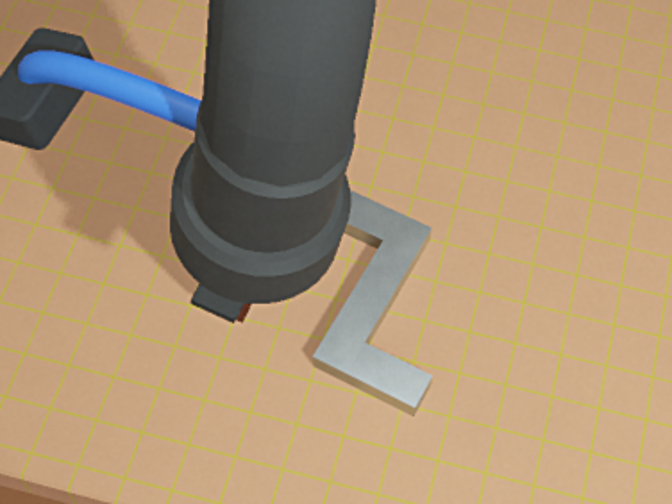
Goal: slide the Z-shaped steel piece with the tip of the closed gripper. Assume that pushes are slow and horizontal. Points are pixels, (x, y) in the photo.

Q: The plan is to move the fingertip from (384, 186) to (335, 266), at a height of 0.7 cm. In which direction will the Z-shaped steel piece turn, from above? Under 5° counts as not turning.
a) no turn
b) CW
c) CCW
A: c

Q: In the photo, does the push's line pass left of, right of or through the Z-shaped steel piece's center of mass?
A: Left of it

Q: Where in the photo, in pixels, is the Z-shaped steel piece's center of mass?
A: (374, 295)

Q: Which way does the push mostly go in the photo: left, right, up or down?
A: down
